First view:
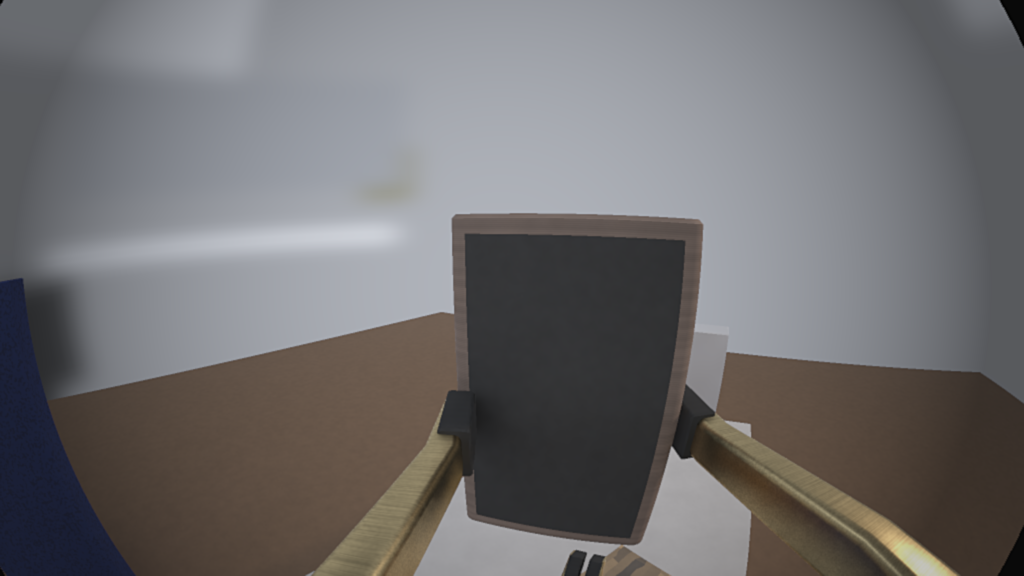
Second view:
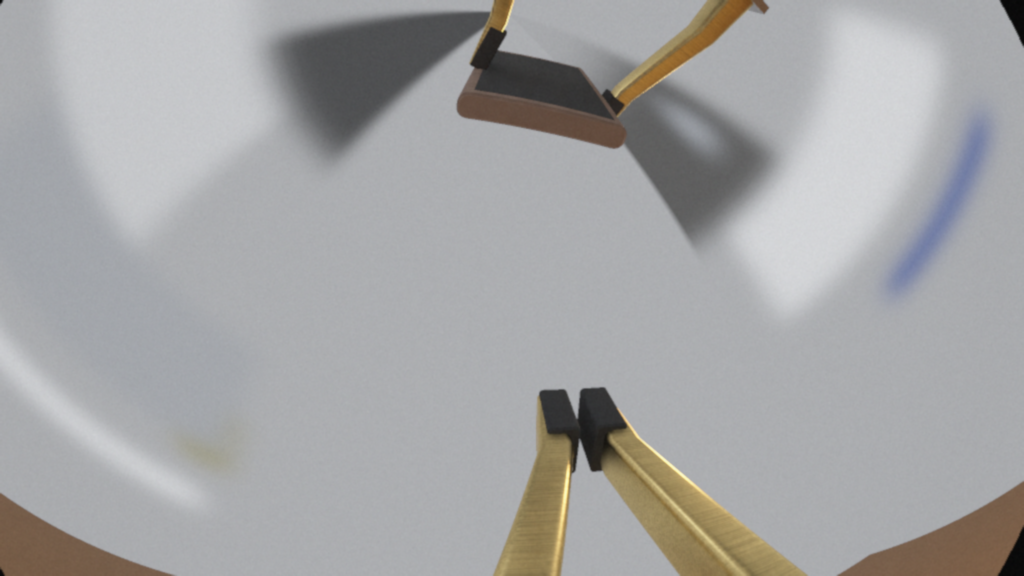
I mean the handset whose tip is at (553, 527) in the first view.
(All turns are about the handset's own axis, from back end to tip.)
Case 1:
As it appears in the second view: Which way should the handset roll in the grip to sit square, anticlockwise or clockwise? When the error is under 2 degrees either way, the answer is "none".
clockwise
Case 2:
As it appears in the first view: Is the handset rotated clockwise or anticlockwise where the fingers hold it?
clockwise
